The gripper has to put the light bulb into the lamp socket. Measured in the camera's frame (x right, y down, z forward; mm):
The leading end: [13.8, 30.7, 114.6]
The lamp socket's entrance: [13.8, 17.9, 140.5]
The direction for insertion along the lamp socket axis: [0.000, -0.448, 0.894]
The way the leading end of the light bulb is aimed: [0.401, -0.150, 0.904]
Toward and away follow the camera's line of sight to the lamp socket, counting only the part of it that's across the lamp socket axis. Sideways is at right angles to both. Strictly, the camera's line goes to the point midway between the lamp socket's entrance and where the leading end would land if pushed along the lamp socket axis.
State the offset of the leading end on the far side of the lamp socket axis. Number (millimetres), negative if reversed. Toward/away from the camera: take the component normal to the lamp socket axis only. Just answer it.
0
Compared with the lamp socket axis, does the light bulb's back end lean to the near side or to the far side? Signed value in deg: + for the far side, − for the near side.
-21
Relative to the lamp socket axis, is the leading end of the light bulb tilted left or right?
right
